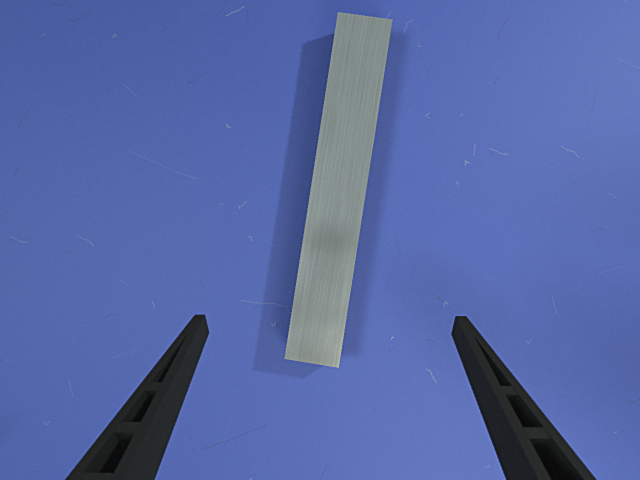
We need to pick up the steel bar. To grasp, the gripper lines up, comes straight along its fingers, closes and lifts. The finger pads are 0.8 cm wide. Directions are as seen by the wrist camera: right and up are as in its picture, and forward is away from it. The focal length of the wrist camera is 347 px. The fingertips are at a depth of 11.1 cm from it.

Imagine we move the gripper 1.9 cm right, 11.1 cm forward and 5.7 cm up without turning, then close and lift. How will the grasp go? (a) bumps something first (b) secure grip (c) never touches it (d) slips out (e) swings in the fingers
b

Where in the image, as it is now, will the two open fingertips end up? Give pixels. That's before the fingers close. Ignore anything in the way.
[293, 192] and [416, 192]
